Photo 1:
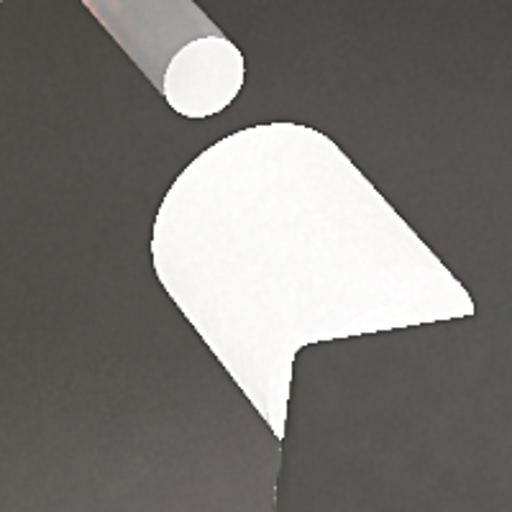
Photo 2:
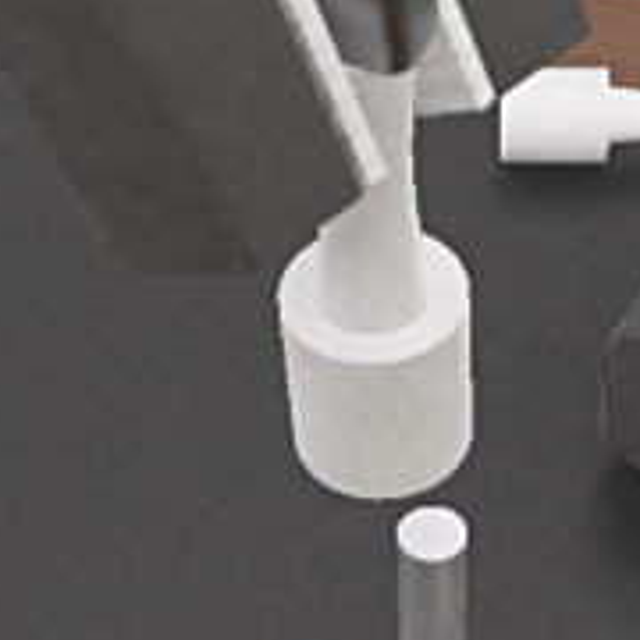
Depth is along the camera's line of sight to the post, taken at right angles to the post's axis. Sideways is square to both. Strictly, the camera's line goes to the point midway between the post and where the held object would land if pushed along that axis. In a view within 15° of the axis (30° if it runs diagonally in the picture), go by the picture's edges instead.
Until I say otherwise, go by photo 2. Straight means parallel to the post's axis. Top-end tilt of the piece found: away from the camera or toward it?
The top end is tilted 2.0° toward the camera.
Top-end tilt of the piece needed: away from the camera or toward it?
The top end needs tilting 2.0° away from the camera.
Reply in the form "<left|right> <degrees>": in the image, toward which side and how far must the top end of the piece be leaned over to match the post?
right 1.8
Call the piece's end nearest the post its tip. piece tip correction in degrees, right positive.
-1.8
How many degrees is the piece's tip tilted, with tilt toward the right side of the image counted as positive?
1.8°
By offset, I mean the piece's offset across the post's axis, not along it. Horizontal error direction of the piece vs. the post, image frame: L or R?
L
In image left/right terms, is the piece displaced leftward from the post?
Yes
